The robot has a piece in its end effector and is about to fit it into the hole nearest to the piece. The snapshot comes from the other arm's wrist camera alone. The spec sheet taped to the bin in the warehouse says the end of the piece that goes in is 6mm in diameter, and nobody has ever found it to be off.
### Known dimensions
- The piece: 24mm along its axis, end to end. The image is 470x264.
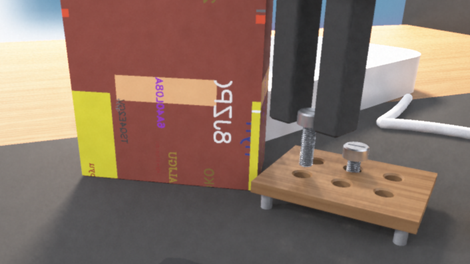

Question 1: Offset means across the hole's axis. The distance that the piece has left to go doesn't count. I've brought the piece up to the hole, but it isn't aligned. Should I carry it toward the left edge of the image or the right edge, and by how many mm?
The left edge, 1.1 mm
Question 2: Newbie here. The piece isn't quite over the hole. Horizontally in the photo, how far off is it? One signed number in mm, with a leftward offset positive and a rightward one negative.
-1.1 mm
